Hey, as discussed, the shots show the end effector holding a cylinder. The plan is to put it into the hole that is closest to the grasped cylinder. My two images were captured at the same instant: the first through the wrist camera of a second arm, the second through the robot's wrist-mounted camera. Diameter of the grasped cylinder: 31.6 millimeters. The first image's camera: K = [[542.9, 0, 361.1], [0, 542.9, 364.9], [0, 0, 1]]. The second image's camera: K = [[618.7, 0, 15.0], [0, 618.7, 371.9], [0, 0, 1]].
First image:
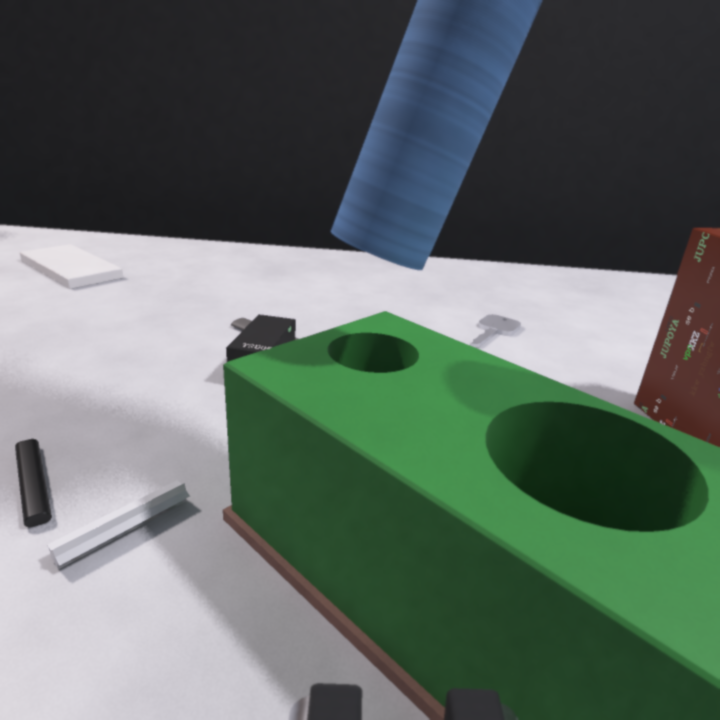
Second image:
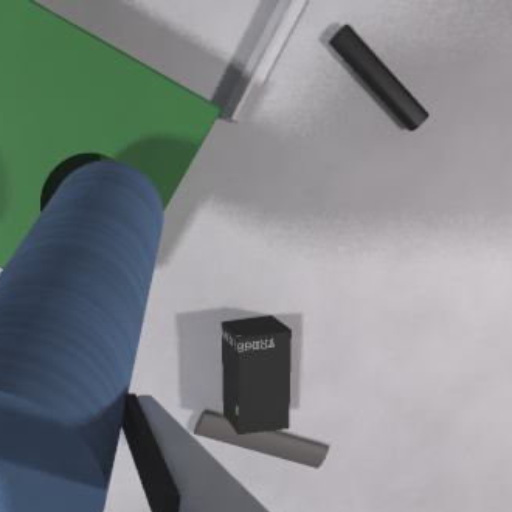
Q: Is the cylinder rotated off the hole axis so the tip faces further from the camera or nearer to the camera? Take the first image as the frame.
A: nearer
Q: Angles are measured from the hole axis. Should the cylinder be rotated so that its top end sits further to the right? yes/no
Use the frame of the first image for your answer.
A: no
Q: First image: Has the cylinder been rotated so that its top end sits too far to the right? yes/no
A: yes
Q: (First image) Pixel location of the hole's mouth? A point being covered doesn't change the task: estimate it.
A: (373, 351)
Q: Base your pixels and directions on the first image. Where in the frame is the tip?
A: (377, 249)
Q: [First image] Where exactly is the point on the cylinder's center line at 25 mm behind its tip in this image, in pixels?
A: (409, 172)
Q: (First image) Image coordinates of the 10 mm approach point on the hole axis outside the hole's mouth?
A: (375, 324)
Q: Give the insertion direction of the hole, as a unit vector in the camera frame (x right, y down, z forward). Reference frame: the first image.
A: [-0.06, 0.89, 0.46]
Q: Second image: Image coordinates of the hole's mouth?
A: (87, 203)
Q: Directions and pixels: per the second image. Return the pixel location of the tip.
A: (106, 218)
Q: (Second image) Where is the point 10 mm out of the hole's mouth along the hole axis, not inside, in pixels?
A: (91, 206)
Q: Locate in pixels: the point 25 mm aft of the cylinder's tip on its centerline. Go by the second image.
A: (91, 252)
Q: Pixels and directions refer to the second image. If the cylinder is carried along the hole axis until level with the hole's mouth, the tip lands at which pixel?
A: (91, 203)
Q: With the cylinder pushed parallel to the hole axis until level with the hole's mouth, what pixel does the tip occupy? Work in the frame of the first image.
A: (369, 350)
